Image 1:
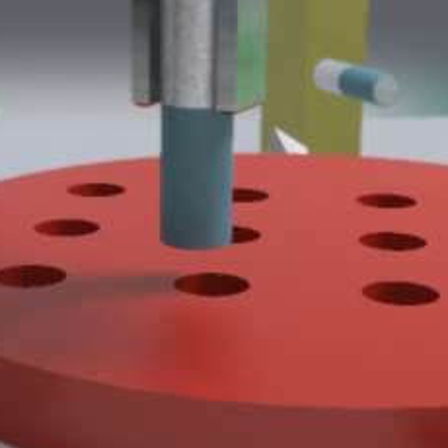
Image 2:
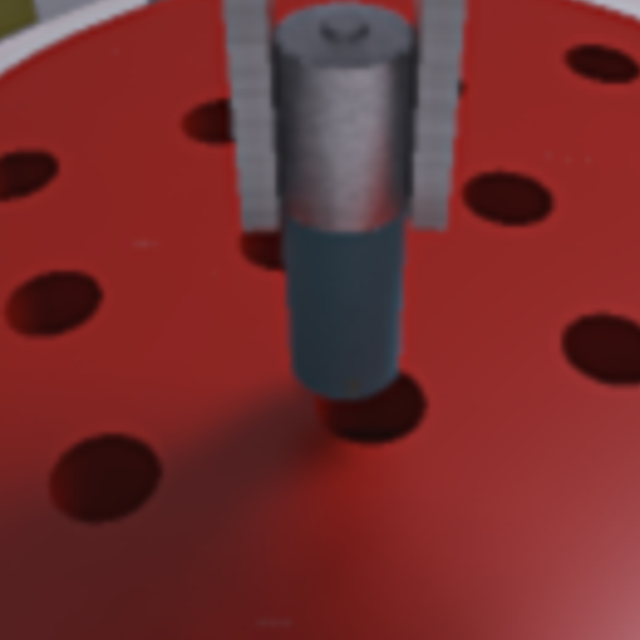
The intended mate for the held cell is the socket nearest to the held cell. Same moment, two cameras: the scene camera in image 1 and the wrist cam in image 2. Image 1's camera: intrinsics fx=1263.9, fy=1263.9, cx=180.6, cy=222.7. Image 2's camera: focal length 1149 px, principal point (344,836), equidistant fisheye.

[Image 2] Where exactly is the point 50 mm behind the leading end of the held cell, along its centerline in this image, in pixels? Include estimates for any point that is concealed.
(344,31)
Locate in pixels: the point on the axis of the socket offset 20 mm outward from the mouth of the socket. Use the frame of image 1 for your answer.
(213,187)
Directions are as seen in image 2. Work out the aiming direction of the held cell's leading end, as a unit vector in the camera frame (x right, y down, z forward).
[0.00, 0.35, 0.94]
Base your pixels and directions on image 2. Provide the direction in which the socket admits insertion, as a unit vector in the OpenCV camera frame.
[0.00, 0.35, 0.94]
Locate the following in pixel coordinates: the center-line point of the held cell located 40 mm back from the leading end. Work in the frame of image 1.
(198,40)
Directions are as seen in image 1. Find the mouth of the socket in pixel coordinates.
(211,284)
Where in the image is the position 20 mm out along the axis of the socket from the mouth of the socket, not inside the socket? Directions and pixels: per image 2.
(373,297)
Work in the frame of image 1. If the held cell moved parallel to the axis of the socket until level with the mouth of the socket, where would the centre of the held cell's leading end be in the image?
(194,282)
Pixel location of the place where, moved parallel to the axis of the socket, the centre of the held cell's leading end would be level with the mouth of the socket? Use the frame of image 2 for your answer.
(344,404)
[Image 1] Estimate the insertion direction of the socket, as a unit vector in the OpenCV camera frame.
[-0.01, 0.96, 0.26]
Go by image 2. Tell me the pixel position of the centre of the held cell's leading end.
(344,361)
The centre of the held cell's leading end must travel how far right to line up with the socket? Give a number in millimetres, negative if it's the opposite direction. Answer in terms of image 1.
+3.4
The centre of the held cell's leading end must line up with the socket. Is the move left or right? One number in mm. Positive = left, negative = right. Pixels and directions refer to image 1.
-3.4
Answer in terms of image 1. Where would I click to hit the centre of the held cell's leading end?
(195,241)
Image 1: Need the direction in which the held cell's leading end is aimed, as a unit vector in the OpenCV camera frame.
[-0.01, 0.96, 0.26]
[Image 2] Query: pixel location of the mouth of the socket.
(370,402)
